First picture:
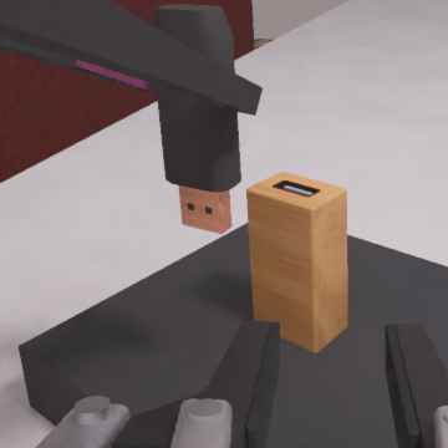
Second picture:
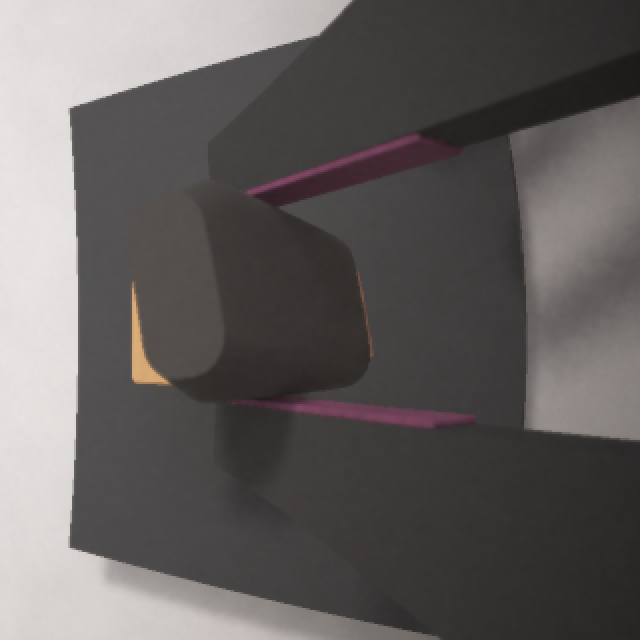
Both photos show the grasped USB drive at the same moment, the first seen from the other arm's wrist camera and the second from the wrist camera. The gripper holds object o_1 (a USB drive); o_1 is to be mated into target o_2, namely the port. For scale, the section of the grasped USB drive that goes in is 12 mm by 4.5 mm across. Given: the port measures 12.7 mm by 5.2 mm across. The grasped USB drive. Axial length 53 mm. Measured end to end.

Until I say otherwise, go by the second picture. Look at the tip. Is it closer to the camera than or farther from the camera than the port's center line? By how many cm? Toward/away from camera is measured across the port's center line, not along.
Closer, 3.3 cm

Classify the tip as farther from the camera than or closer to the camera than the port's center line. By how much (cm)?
Closer, 3.3 cm

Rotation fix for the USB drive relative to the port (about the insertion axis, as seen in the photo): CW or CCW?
CW

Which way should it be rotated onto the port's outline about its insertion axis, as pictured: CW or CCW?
CW

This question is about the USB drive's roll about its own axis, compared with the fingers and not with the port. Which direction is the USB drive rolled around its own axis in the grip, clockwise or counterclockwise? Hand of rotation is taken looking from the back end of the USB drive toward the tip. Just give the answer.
Counterclockwise

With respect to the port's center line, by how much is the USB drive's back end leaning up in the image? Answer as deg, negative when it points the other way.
1

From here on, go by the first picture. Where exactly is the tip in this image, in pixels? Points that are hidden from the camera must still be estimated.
(206, 226)

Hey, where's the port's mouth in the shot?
(296, 188)

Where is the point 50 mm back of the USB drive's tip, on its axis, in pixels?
(190, 21)

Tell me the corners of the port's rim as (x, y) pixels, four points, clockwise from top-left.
(273, 186), (284, 180), (319, 190), (308, 196)

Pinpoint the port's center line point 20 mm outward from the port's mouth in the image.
(294, 120)

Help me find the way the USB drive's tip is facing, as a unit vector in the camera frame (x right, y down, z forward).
[0.03, 0.95, 0.33]

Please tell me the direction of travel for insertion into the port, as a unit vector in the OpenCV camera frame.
[0.03, 0.95, 0.32]

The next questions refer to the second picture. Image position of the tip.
(353, 317)

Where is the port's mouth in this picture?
(170, 311)

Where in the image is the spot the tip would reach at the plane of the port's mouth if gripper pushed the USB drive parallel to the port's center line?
(355, 317)

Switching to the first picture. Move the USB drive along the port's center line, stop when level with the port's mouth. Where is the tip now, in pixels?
(207, 230)
